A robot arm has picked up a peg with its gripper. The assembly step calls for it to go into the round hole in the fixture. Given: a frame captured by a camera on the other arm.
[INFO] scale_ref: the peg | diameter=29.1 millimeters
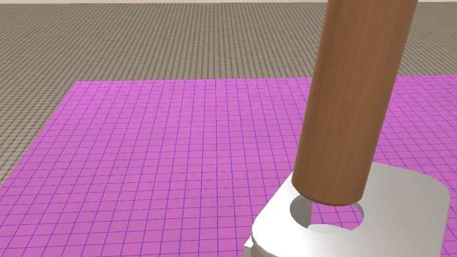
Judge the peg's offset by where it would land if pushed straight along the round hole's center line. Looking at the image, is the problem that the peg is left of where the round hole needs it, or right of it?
It's left of it.
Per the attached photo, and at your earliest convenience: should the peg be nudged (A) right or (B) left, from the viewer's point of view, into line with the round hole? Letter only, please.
A
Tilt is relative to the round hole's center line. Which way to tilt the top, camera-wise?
Toward the camera.
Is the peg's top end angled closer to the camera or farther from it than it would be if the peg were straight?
It's angled farther from the camera.
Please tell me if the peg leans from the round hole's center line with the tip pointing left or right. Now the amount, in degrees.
left, 6 degrees
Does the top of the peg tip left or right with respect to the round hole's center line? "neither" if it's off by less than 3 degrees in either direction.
right
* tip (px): (325, 191)
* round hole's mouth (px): (326, 210)
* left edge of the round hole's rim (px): (290, 206)
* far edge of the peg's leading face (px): (326, 179)
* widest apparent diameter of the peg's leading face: 62 px
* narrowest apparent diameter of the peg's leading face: 25 px
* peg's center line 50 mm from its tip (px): (355, 67)
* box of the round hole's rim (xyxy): [289, 190, 363, 233]
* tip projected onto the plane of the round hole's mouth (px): (323, 212)
